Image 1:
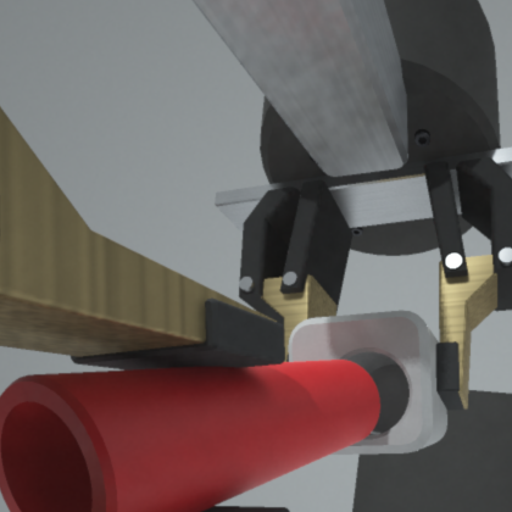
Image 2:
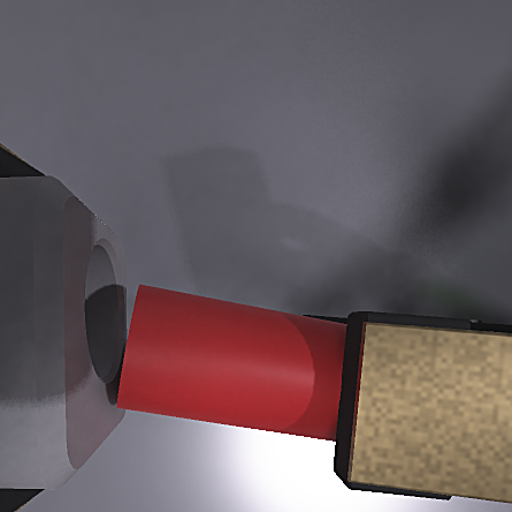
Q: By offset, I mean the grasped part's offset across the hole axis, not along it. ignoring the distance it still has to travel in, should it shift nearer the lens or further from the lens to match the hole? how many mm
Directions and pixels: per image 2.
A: nearer the lens, 2 mm

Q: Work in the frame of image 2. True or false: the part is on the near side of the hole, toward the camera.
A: False

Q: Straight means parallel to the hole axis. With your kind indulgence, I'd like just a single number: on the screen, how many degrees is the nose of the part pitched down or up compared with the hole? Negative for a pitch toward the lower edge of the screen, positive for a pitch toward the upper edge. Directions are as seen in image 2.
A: +11°

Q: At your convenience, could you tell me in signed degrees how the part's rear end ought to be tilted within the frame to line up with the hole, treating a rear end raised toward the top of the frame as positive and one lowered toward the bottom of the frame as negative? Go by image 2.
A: +11°

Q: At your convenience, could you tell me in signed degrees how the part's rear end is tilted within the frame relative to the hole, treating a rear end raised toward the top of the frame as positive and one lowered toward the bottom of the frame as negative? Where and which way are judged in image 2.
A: -11°

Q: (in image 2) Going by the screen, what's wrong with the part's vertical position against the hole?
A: It's low

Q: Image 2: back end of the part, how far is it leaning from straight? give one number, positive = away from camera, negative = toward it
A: +10°

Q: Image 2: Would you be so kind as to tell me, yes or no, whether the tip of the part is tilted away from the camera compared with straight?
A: No

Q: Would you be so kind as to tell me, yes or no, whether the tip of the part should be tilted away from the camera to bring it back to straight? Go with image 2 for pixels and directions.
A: Yes
